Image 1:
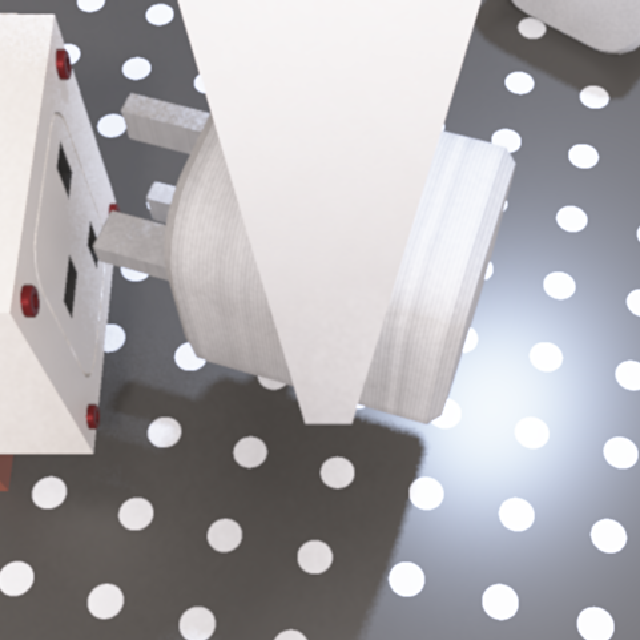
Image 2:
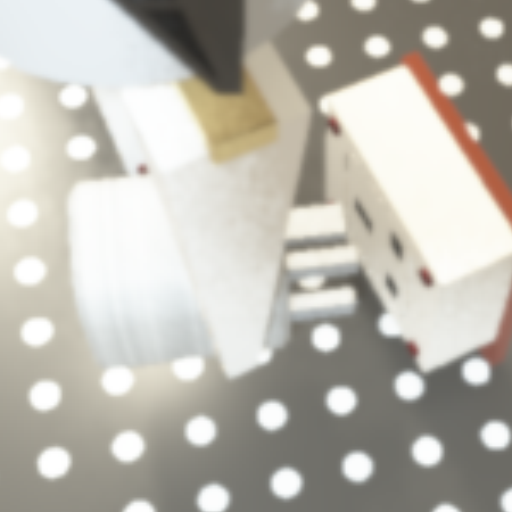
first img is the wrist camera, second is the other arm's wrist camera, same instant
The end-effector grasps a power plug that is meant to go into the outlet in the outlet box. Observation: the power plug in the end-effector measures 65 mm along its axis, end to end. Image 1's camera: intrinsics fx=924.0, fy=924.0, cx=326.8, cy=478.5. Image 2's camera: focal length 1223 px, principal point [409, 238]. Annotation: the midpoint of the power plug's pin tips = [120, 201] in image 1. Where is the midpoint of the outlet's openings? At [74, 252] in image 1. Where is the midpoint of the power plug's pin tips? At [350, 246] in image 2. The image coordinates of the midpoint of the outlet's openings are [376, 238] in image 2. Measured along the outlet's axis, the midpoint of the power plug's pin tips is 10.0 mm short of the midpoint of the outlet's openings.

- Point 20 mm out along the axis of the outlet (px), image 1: [183, 252]
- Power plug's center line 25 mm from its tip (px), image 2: [249, 259]

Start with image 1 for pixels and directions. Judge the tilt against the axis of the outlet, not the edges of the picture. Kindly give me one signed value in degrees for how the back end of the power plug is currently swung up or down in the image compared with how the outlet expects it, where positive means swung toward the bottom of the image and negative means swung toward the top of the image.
+14°

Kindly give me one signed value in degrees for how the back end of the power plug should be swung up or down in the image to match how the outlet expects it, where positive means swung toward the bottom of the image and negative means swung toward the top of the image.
-14°
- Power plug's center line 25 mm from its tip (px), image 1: [253, 237]

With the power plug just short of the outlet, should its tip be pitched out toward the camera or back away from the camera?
Out toward the camera

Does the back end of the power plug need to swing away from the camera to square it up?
Yes
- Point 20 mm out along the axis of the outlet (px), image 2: [307, 268]

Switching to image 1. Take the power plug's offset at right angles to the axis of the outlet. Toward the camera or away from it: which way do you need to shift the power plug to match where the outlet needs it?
Away
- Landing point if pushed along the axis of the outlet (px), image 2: [385, 231]
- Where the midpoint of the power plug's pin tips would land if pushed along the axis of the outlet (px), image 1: [63, 201]

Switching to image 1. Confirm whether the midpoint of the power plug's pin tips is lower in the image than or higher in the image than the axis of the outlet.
Higher

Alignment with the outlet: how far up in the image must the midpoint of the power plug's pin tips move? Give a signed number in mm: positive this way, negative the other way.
-8.8
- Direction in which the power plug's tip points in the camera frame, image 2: [0.98, -0.12, 0.15]

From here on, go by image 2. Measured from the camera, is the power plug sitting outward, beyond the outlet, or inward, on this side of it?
Inward

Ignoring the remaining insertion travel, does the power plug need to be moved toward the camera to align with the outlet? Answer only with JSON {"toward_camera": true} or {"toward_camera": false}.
{"toward_camera": false}
